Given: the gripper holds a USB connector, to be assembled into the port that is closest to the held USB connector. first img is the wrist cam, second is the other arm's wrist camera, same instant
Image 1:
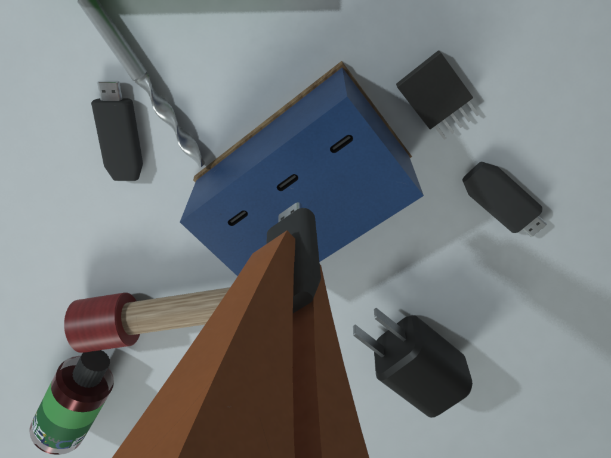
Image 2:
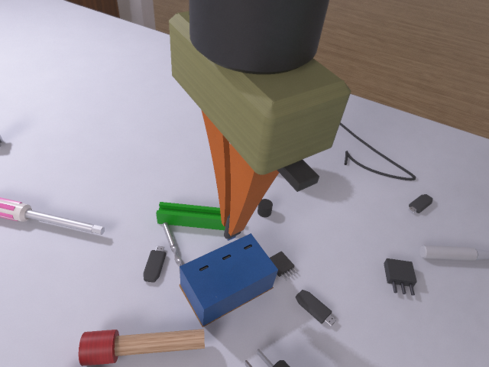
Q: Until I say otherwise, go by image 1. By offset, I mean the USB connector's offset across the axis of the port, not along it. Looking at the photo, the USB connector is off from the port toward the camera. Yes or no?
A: Yes
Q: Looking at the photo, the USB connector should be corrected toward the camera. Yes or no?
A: No
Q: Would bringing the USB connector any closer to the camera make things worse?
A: Yes
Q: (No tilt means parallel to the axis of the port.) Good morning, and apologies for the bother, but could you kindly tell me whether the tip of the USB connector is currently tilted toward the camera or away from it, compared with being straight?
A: Toward
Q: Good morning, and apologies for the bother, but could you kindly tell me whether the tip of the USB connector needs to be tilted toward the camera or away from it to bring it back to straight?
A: Away
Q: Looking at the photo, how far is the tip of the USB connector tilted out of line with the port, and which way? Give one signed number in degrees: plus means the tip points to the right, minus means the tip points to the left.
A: -3°
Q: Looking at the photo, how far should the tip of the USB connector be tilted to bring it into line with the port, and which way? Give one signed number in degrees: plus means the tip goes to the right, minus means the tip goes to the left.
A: 3°
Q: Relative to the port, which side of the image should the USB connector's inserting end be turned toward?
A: Right
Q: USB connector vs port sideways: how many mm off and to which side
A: 1.5 mm, right
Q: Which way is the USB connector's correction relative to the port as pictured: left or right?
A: Left
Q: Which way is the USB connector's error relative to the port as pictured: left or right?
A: Right
